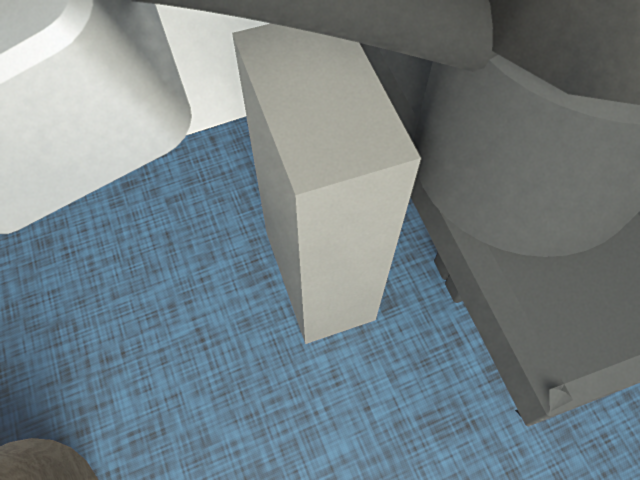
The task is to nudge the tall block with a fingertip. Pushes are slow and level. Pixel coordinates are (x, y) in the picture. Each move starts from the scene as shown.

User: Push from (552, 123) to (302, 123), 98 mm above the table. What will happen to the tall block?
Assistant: It starts to tip over.

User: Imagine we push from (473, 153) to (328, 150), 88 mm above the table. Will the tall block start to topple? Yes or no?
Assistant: Yes
